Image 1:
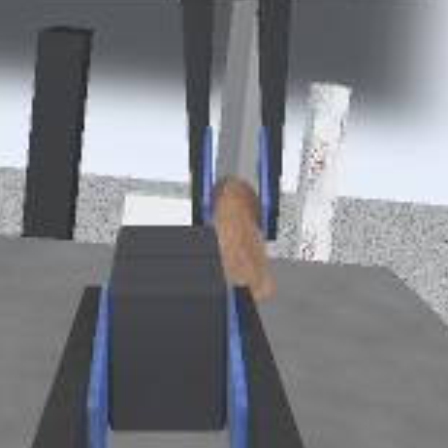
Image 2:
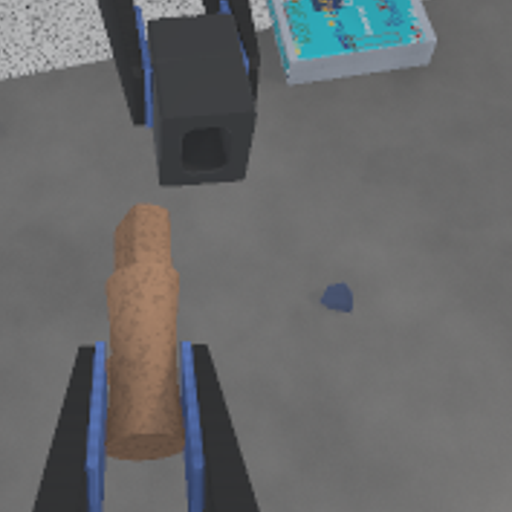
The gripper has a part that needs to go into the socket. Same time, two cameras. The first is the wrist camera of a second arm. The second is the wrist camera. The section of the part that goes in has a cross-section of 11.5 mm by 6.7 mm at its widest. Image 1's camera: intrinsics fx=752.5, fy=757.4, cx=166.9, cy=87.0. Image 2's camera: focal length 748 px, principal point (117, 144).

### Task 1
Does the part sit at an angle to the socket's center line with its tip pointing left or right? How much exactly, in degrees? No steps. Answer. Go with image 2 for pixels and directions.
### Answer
5 degrees right

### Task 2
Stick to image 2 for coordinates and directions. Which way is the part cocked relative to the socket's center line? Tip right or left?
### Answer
Right

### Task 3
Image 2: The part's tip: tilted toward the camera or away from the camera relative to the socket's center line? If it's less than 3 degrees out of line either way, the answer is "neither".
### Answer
neither
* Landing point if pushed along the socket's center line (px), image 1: (242, 300)
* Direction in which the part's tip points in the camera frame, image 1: [-0.08, 0.17, -0.98]
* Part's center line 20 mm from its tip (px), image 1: (235, 232)

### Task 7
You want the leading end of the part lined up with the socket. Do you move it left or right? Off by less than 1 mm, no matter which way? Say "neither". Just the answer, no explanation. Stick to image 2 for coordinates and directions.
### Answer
Right

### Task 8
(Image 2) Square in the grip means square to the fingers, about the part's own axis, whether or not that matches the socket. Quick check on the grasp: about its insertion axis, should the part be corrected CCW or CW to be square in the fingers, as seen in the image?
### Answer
CCW
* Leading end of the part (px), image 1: (236, 271)
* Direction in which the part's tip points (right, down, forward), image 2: [0.01, -0.80, 0.60]
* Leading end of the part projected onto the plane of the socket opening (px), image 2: (135, 164)
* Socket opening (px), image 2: (205, 151)
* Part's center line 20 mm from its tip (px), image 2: (143, 334)

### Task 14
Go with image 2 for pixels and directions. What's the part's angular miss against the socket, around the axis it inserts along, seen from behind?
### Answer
23 degrees clockwise

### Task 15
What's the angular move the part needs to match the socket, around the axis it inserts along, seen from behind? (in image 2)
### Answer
23 degrees counterclockwise
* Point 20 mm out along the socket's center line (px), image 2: (223, 253)
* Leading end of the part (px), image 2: (141, 221)
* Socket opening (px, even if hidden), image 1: (167, 286)
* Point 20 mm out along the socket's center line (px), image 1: (167, 242)
